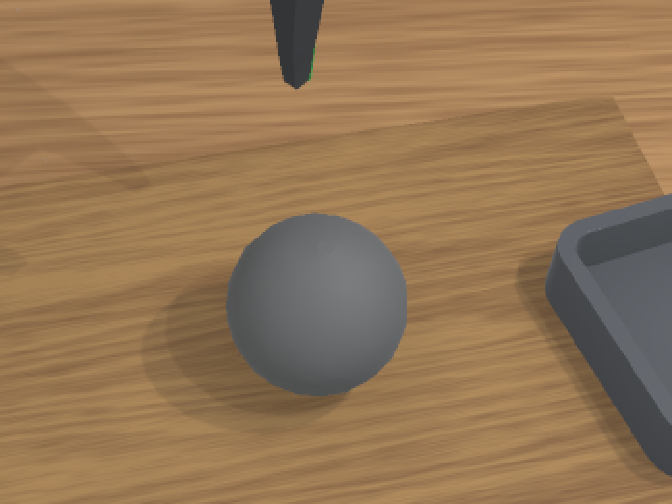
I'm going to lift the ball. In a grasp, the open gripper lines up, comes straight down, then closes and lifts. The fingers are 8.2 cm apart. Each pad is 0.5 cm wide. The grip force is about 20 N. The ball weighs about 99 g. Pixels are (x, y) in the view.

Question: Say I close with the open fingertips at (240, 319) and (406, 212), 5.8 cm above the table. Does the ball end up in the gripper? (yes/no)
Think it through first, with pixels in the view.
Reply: Way in: clear.
The fingers overlap it by 1.0 cm from their tips.
They meet a corner or a slope.
That's too steep for friction to hold.
Answer: no
